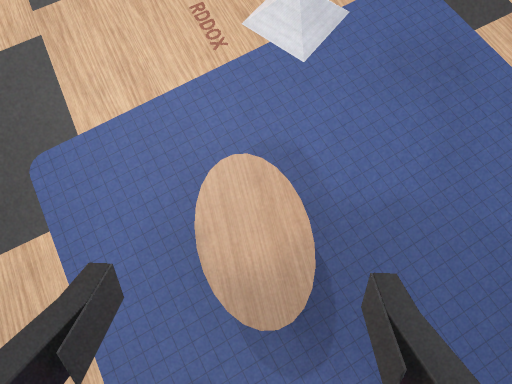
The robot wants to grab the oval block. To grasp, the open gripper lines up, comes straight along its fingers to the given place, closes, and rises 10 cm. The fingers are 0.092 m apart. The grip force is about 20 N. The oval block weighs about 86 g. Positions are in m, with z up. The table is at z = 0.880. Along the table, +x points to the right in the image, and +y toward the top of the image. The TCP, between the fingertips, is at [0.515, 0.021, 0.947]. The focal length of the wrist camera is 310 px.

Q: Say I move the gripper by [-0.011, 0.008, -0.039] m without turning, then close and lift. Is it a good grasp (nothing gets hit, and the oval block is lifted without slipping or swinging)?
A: Yes.
